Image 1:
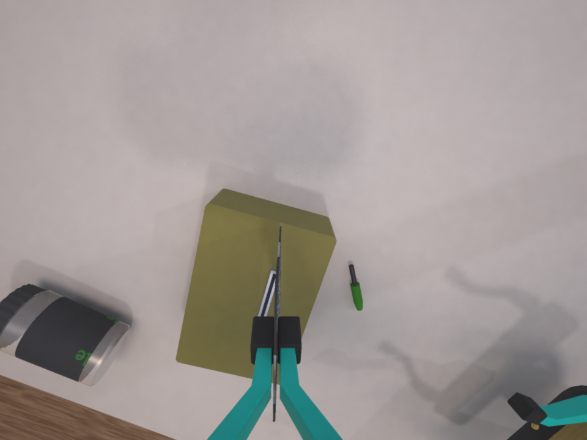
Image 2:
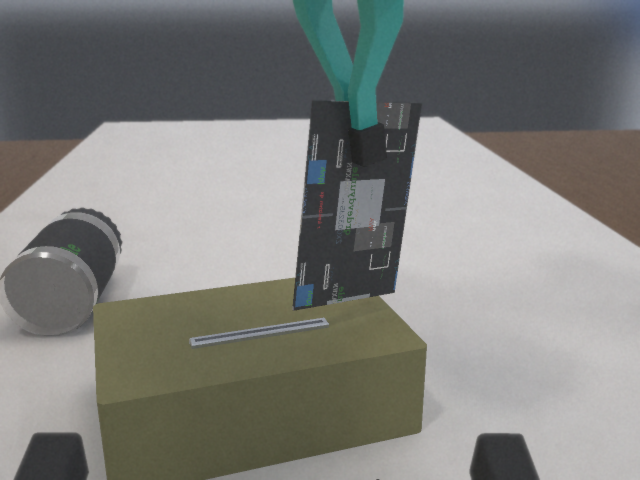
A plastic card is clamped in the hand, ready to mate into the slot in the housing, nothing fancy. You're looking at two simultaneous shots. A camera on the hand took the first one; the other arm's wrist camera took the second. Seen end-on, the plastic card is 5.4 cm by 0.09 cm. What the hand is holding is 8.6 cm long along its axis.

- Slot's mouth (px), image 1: (264, 307)
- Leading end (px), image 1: (280, 267)
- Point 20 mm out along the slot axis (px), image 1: (261, 326)
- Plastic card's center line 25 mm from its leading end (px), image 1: (279, 284)
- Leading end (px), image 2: (345, 301)
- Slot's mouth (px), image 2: (260, 330)
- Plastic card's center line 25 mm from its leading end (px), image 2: (352, 247)
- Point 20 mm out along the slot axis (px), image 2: (259, 287)
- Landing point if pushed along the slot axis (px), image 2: (345, 318)
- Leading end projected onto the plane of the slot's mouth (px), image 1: (280, 261)
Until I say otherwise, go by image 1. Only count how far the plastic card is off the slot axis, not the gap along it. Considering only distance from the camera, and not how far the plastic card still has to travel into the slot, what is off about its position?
It is too close to the camera
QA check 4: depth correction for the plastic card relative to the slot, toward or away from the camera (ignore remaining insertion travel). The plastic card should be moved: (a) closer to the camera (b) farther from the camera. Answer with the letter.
b
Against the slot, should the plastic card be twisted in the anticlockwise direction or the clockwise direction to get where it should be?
clockwise
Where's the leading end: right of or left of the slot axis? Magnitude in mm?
6 mm right
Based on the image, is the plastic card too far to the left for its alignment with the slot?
No
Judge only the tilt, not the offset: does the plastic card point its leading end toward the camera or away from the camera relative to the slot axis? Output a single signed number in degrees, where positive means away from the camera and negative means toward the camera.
+6
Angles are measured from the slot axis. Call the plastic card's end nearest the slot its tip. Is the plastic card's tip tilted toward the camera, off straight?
No.
